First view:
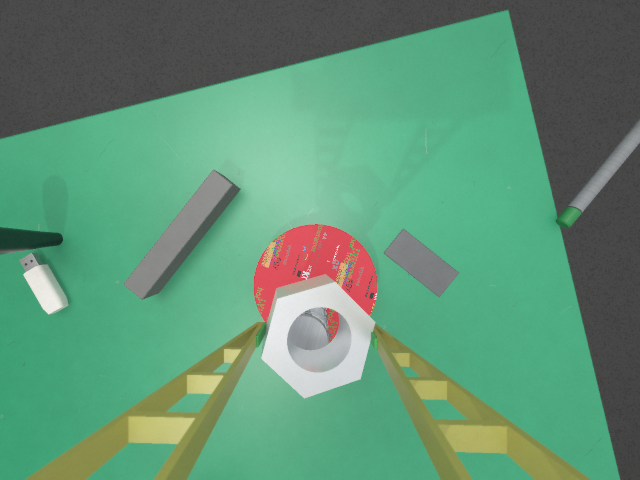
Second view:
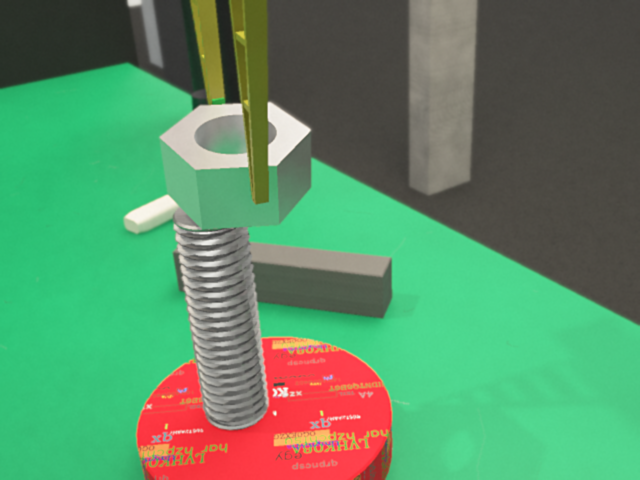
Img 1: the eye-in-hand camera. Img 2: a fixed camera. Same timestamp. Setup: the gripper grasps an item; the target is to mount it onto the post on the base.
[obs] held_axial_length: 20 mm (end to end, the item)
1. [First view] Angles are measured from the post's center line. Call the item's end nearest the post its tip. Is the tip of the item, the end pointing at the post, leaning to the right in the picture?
No
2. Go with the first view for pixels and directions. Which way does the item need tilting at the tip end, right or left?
Right
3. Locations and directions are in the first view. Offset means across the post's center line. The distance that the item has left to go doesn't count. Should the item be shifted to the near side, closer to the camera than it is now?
No
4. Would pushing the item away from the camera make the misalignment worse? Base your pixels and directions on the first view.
No
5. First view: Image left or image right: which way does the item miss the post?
Image right
